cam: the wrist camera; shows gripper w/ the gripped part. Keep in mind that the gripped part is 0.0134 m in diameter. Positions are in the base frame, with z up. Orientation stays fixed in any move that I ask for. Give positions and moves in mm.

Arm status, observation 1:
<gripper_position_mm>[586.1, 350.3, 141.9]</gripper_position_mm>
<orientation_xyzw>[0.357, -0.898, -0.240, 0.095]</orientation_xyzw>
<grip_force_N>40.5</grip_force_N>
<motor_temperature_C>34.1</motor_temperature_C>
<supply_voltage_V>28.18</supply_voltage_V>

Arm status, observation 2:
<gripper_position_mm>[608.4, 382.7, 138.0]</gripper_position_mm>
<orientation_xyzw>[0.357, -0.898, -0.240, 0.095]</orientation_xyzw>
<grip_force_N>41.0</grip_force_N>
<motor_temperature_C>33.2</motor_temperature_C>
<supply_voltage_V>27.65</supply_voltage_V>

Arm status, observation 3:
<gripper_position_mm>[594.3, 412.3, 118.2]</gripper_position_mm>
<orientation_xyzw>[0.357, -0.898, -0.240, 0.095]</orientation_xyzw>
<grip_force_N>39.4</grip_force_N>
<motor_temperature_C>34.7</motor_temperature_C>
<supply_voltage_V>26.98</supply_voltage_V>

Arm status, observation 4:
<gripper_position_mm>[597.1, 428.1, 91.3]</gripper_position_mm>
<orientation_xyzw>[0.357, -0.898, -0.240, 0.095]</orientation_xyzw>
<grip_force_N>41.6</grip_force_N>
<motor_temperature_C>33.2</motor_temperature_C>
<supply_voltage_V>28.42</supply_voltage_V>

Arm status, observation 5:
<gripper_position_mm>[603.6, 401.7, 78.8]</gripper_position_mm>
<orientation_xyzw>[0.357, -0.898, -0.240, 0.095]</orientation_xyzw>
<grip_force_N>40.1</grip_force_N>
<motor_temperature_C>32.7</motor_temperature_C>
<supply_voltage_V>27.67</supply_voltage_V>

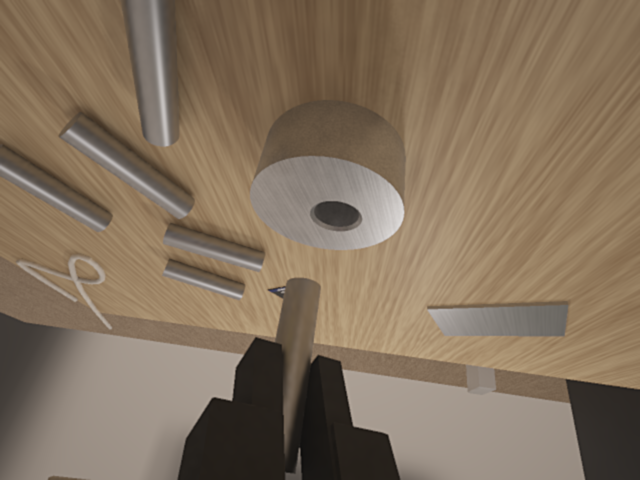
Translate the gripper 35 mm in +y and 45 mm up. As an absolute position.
[603.6, 436.7, 123.8]

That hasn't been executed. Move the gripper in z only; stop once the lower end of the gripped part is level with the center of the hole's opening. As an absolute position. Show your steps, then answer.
Now at [603.6, 401.7, 78.8]
Move by [0.0, 0.0, -24.0]
x: 603.6 + 0.0 = 603.6
y: 401.7 + 0.0 = 401.7
z: 78.8 - 24.0 = 54.8
Answer: [603.6, 401.7, 54.8]

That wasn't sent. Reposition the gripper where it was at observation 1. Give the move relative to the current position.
[-17.5, -51.4, 63.1]
